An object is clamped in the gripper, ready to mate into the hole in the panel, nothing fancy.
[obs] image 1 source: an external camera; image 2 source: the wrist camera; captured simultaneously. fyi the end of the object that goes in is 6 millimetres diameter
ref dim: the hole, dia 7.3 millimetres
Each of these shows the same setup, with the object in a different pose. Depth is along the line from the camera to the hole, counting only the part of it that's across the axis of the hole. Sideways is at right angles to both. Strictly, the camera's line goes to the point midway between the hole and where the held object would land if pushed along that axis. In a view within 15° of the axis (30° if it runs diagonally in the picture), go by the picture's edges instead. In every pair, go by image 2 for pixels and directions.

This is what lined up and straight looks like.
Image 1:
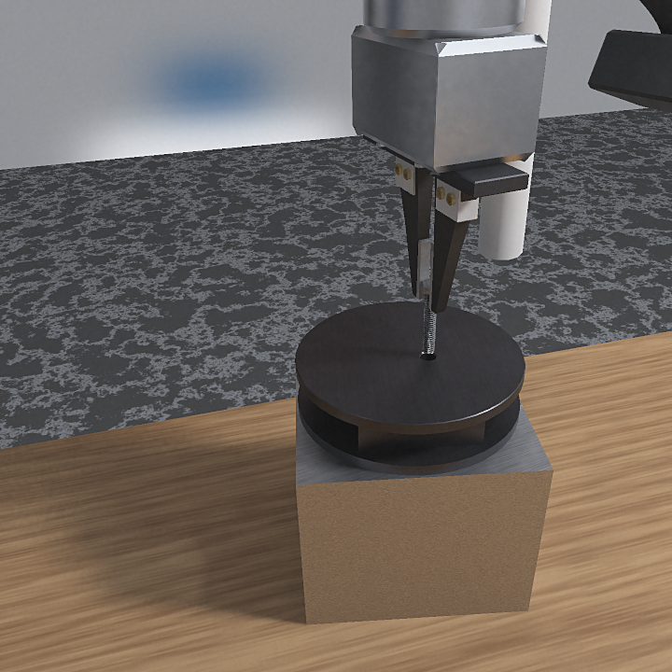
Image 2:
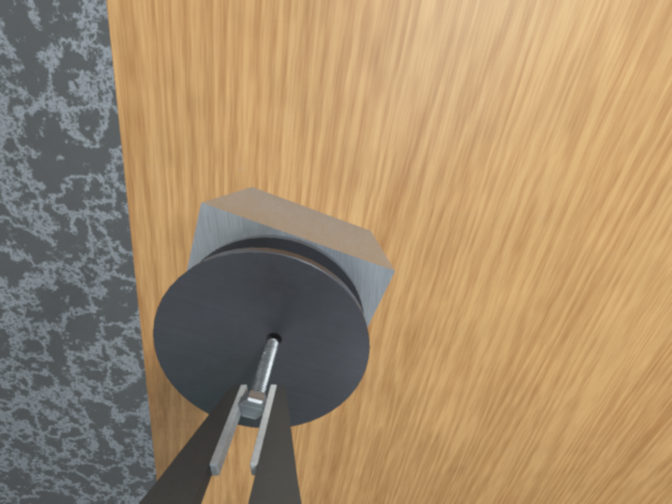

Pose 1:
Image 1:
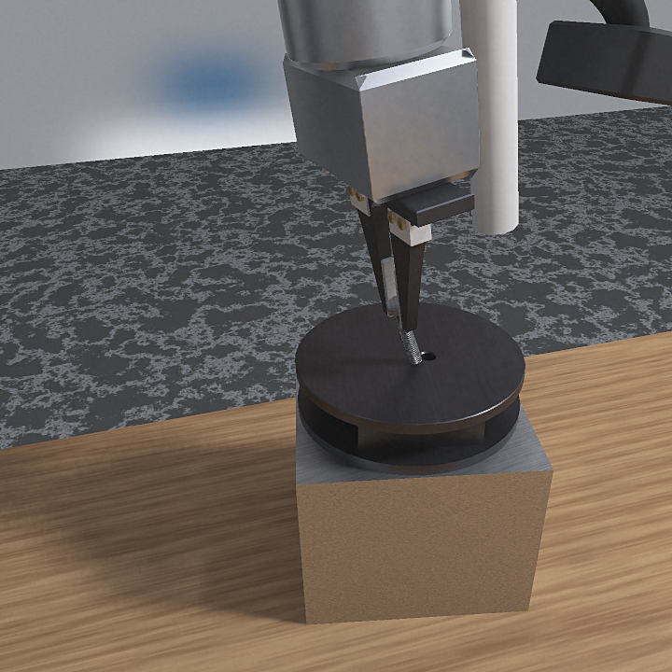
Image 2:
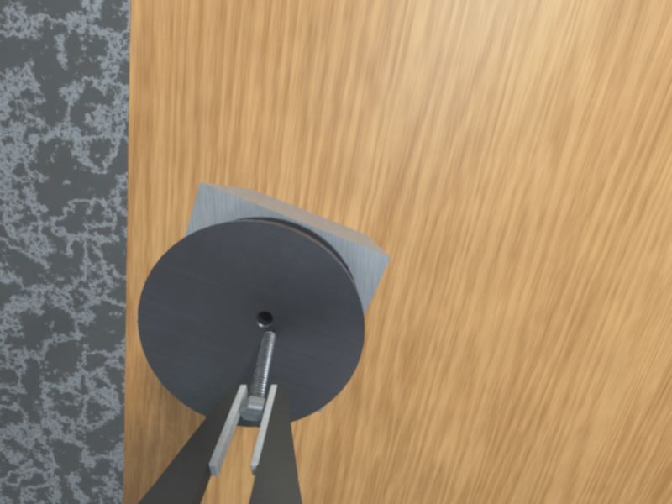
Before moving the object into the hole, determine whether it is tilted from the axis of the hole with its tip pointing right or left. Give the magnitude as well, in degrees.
9° left
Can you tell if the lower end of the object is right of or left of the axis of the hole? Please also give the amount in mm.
5.6 mm right
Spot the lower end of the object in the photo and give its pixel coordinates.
(269, 335)
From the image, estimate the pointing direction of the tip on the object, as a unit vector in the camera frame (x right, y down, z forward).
[-0.05, -0.51, 0.86]

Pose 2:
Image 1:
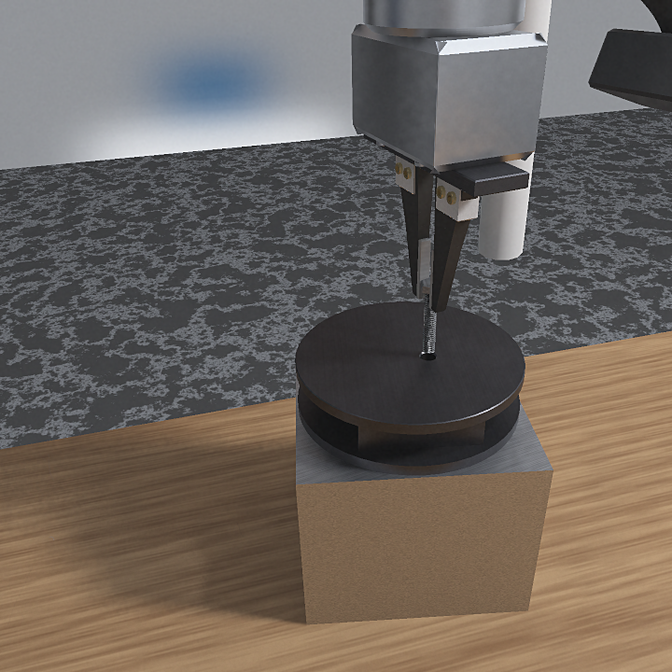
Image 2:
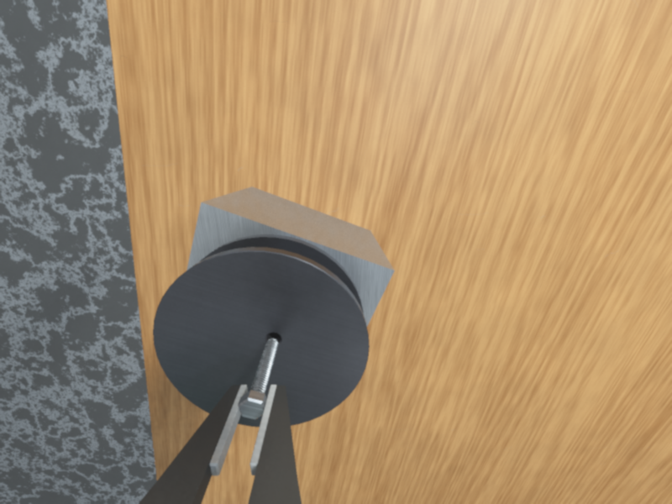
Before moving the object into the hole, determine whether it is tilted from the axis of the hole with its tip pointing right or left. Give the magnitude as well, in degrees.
0°
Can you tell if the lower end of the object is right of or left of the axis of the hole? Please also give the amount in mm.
0.2 mm right
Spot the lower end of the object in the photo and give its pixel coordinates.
(272, 343)
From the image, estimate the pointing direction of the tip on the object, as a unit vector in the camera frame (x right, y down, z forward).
[-0.02, -0.33, 0.94]

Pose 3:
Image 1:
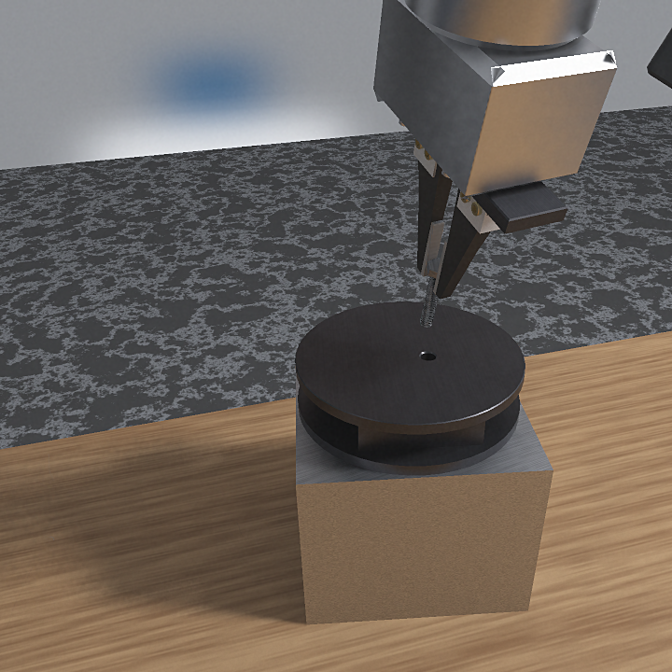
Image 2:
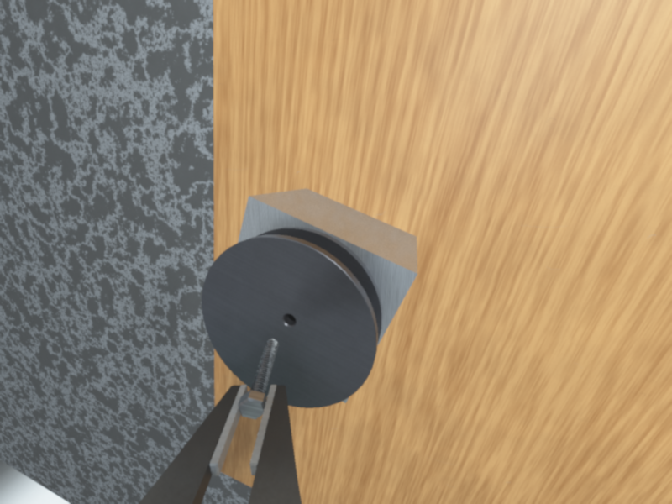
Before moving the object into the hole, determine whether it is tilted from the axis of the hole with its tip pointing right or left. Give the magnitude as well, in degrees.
15° left
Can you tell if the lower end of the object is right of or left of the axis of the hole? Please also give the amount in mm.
1.2 mm right
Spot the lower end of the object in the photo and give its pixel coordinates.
(272, 343)
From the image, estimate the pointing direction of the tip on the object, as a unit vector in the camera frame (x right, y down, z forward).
[-0.02, -0.33, 0.94]

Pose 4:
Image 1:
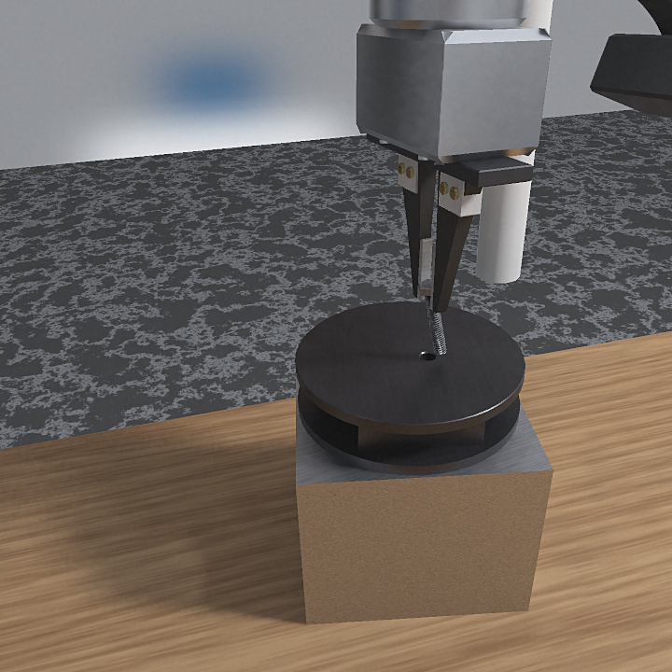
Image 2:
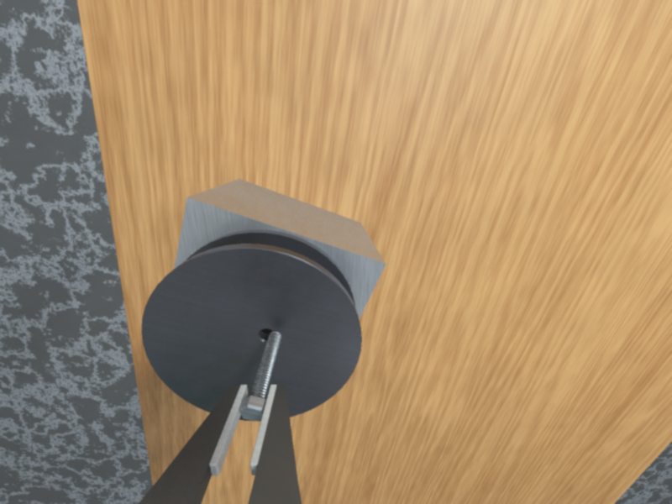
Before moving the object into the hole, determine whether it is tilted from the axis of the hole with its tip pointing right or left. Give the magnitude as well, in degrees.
3° right
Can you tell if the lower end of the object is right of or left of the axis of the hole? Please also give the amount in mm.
4.5 mm right
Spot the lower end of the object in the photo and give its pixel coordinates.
(275, 335)
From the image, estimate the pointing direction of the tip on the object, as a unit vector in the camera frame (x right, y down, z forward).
[0.04, -0.51, 0.86]

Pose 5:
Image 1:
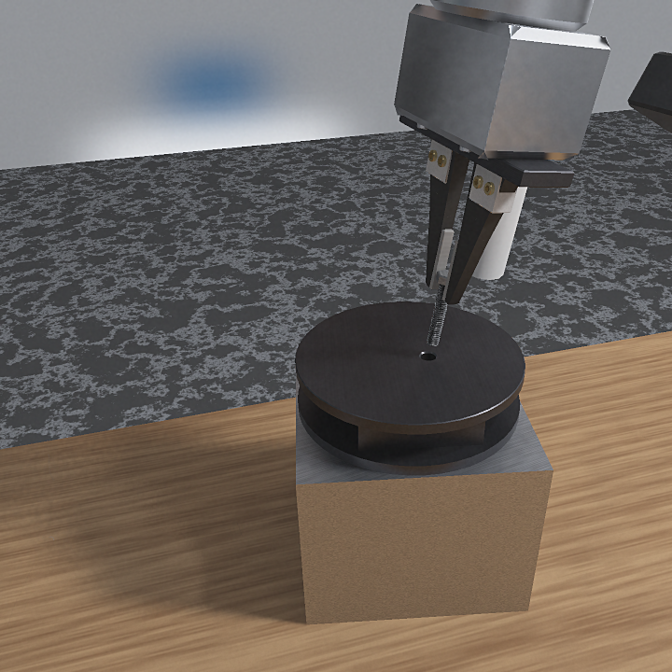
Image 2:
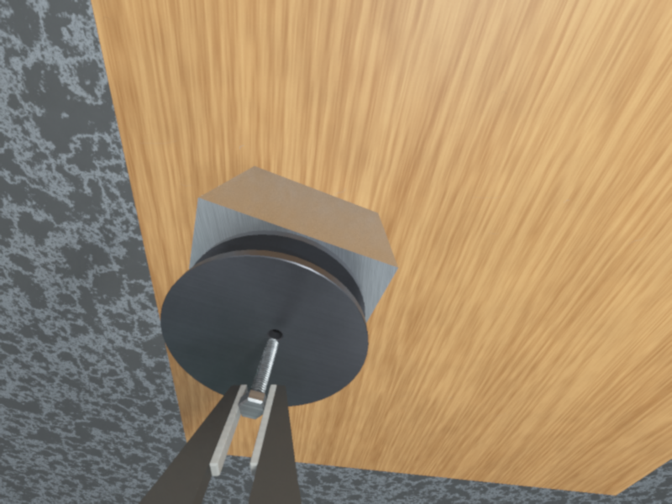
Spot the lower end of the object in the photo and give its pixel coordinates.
(272, 343)
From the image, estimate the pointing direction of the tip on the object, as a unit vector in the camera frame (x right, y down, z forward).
[-0.02, -0.33, 0.94]
